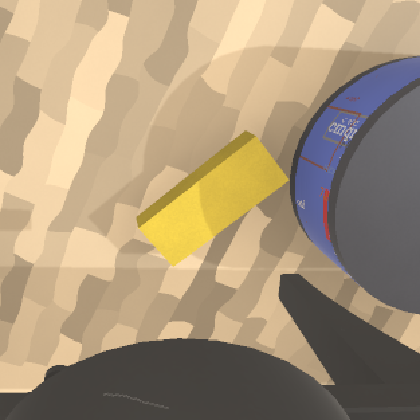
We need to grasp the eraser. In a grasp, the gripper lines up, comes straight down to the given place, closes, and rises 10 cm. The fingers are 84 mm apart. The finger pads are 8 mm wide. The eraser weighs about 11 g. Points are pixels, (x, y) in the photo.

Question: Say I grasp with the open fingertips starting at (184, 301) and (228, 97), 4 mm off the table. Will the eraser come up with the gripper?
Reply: Yes
